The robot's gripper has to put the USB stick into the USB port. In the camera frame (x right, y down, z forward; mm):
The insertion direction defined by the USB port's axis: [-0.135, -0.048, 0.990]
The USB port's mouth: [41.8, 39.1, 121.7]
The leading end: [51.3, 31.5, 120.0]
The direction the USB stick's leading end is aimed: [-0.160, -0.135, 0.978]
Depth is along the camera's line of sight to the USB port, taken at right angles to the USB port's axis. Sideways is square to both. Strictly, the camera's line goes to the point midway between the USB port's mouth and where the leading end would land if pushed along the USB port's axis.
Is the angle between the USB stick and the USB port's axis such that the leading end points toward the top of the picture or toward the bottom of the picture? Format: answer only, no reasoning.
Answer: Up

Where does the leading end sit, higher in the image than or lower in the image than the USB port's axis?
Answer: Higher

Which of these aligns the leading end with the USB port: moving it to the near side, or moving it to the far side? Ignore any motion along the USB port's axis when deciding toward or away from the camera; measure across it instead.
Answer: Near side

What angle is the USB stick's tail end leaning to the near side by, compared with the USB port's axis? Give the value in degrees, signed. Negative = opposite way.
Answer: -4
